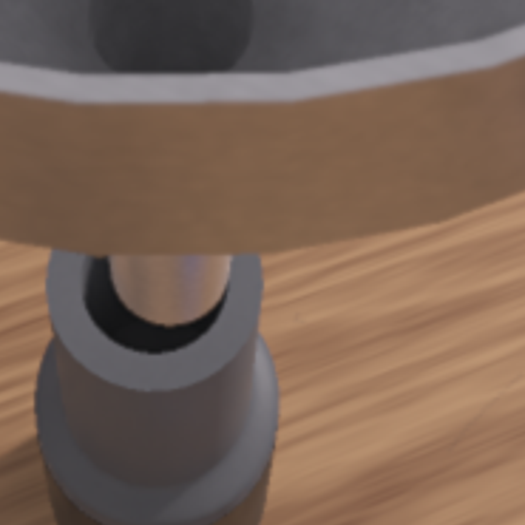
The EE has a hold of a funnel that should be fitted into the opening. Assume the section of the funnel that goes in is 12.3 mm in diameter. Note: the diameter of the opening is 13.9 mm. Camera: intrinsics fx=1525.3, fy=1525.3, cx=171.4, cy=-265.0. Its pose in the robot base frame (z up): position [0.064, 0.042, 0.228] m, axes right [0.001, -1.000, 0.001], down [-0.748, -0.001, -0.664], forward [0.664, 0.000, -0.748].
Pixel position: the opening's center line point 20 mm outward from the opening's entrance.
(152, 183)
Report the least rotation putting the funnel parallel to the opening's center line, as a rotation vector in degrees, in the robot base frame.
[0, 0, 0]
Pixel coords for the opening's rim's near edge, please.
(155, 354)
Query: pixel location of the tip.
(170, 265)
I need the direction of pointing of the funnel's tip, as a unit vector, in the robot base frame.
[0.00, 0.00, -1.00]
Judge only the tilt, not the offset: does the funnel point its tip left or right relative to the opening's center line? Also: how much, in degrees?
0.1° left
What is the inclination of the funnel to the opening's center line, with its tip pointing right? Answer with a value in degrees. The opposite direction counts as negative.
-0.1
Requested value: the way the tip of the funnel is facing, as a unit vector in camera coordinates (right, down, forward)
[0.00, 0.66, 0.75]
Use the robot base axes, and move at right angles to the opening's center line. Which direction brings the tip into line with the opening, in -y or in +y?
+y
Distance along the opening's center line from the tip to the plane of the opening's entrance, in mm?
15.2 mm
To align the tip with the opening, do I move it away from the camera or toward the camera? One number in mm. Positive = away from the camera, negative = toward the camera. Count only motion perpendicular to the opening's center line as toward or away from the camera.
5.0
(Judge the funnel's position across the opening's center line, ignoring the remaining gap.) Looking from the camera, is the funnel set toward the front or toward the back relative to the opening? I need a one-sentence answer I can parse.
It is set toward the front.
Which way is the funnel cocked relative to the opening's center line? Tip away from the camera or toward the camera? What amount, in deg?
0.1° away
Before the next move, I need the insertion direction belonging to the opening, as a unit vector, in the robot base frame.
[0.00, 0.00, -1.00]
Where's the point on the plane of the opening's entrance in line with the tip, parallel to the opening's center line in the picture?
(170, 332)
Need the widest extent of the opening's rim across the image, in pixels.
148
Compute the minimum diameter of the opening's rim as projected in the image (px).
145
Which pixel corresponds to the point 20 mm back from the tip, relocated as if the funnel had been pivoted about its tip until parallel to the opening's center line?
(170, 155)
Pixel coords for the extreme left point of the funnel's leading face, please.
(111, 265)
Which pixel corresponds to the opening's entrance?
(154, 278)
